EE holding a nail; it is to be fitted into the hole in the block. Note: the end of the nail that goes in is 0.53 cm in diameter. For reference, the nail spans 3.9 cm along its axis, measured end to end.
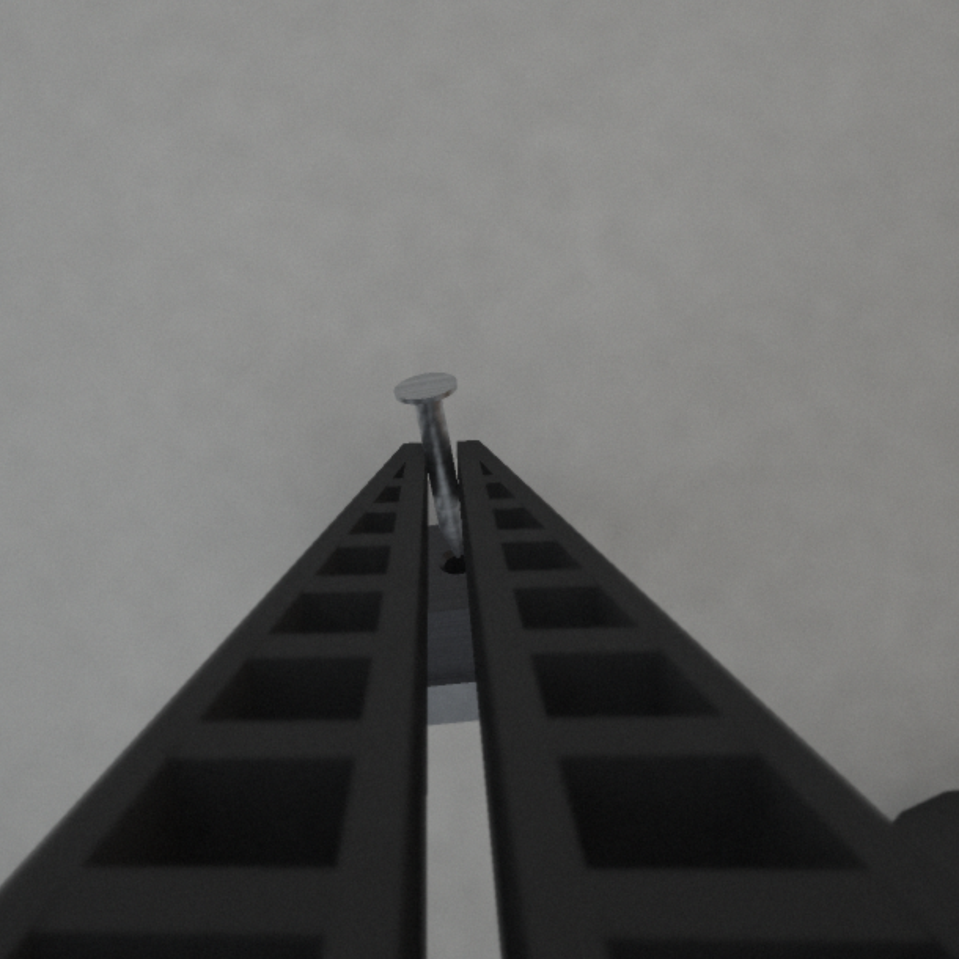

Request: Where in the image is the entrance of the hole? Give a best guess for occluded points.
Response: [458, 560]

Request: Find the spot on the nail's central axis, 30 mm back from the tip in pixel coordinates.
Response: [433, 428]

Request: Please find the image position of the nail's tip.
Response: [458, 557]

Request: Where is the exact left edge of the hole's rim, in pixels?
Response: [443, 563]

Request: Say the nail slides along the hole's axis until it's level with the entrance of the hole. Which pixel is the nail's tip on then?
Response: [462, 582]

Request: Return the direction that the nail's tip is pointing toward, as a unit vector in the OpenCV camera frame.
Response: [0.19, 0.90, 0.39]

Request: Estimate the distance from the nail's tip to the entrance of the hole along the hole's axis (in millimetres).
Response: 6.5 mm

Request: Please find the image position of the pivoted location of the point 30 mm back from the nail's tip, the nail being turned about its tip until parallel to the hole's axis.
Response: [435, 428]

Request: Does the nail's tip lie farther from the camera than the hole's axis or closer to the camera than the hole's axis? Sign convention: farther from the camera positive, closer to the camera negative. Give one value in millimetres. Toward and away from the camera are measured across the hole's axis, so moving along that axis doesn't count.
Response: -7.3

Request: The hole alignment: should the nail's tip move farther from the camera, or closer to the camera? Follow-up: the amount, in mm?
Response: farther, 7.3 mm
